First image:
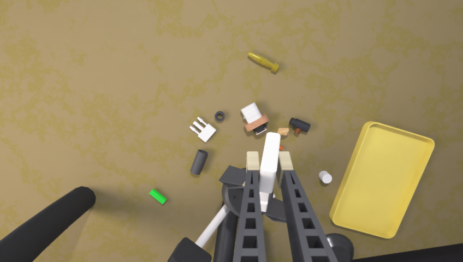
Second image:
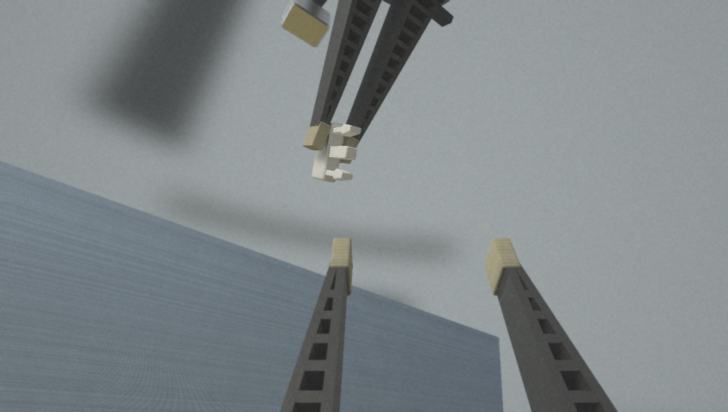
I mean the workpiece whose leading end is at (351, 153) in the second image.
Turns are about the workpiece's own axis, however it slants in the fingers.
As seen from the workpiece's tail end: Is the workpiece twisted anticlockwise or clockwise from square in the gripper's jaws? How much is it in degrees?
12° clockwise
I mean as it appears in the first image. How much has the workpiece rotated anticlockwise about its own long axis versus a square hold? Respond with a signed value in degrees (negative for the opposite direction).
-12
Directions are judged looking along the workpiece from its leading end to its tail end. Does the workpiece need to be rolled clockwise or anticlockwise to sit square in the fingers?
Clockwise
